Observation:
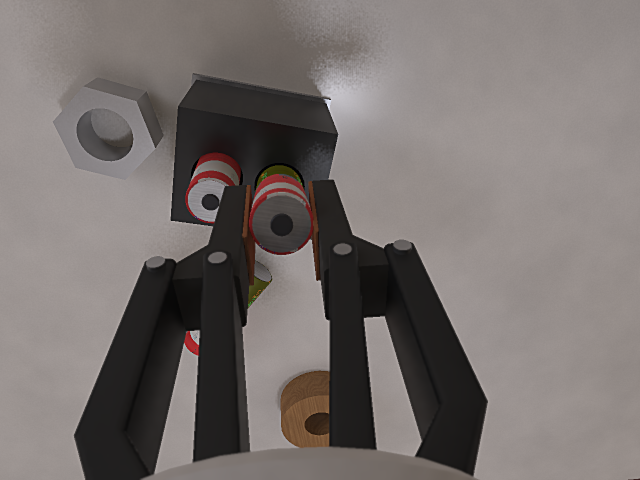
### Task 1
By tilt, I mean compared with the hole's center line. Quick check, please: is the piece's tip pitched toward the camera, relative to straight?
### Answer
No
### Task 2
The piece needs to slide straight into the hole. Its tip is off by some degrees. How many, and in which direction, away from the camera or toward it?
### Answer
14 degrees, away from the camera.
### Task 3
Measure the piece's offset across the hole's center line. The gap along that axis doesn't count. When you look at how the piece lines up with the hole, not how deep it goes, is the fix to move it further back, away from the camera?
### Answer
Yes
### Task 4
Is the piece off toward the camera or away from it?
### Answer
toward
